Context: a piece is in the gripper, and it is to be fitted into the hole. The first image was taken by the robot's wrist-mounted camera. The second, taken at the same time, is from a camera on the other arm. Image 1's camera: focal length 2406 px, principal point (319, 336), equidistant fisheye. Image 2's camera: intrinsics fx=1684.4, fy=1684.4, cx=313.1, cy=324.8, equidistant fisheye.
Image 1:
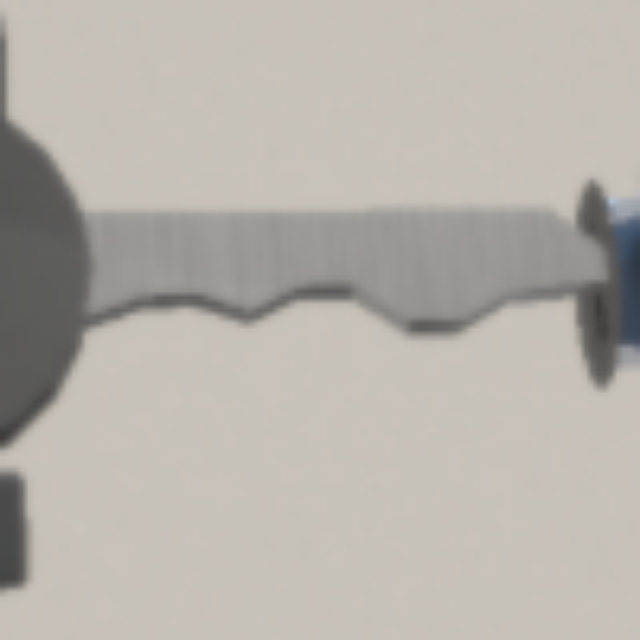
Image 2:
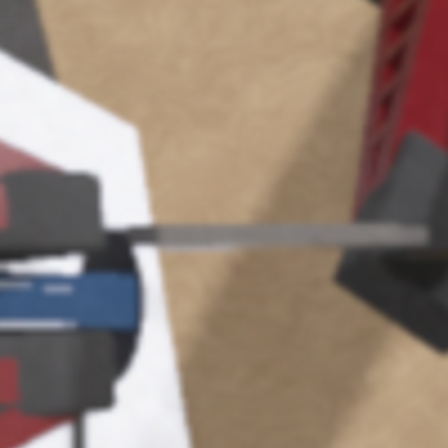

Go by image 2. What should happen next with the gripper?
Swing the piece's rear end 3° toward the bottom of the picture, pivoting on its tip. Twist it 3° clockwise, as seen from its rear end. Shift the piece 6 mm toward the bottom of the picture and 3 mm nearer to the camera. Then slide it straight in.
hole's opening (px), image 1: (596, 284)
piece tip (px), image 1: (601, 271)
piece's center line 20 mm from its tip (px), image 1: (287, 273)
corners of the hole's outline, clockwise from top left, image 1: (591, 222), (607, 334), (601, 347), (585, 235)
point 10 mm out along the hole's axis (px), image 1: (447, 291)
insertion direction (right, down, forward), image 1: [0.99, -0.05, 0.11]
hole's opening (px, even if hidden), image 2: (107, 308)
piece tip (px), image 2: (108, 237)
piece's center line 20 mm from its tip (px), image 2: (296, 237)
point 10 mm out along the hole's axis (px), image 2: (205, 311)
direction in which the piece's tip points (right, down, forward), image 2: [-0.84, 0.03, -0.55]
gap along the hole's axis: 1 mm
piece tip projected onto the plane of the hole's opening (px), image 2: (97, 237)
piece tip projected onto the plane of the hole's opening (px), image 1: (619, 270)
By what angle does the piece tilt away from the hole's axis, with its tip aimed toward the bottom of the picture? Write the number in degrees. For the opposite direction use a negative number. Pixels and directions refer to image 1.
+2
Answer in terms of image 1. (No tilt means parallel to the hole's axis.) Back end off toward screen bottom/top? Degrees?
Toward screen top, 2°
